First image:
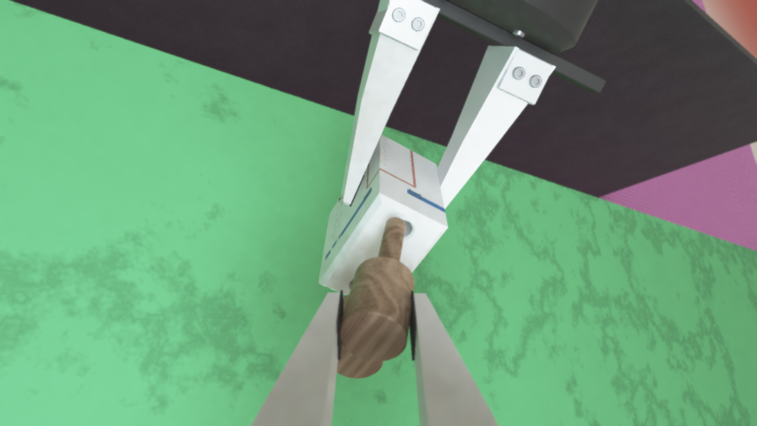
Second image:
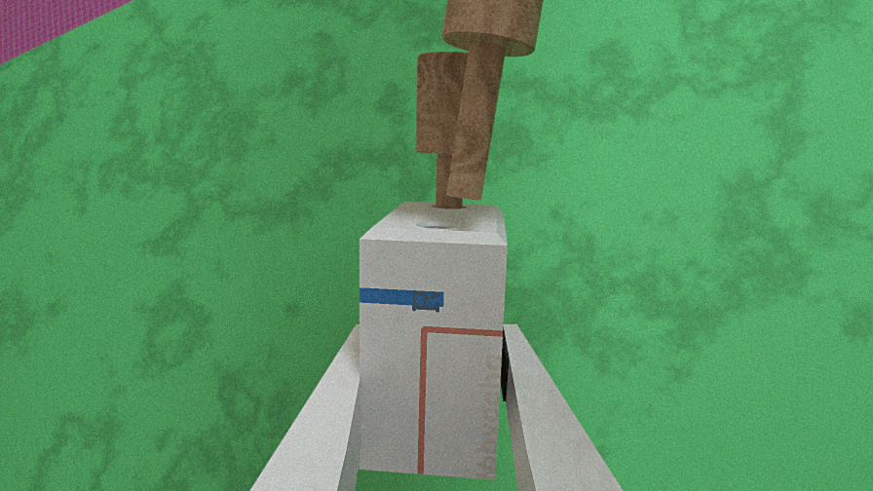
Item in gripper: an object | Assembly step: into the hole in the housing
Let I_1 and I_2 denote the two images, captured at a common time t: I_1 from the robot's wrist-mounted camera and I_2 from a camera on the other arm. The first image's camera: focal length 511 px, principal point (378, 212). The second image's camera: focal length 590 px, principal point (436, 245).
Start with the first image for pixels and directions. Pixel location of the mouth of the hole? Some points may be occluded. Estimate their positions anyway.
(401, 230)
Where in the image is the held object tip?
(395, 225)
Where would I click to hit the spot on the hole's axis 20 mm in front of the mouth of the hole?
(403, 262)
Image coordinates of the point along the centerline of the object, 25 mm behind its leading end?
(386, 268)
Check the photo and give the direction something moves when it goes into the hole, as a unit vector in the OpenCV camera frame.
[0.01, -0.54, 0.84]
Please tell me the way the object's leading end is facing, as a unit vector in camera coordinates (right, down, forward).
[0.14, -0.53, 0.84]
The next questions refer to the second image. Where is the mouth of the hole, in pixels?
(438, 225)
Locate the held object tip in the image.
(463, 197)
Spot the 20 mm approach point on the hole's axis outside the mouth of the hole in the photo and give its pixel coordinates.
(440, 132)
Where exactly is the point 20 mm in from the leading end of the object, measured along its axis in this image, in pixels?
(479, 101)
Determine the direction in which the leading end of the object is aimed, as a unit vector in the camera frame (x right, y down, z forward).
[-0.15, 0.98, 0.14]
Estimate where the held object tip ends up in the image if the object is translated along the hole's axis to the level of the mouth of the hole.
(462, 229)
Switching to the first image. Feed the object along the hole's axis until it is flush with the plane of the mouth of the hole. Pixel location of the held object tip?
(395, 215)
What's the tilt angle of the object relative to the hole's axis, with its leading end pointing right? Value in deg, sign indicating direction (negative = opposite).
+8
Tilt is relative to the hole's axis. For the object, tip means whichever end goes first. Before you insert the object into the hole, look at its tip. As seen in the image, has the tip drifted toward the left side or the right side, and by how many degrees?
The right side, 8 degrees
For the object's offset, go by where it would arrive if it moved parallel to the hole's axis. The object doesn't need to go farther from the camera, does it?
Yes, it does.
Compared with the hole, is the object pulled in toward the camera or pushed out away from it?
Pulled in
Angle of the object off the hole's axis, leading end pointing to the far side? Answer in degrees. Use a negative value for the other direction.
+1
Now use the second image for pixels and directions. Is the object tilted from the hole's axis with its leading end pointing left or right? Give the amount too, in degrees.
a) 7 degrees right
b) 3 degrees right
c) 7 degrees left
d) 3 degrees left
c
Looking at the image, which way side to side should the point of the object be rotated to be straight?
Right
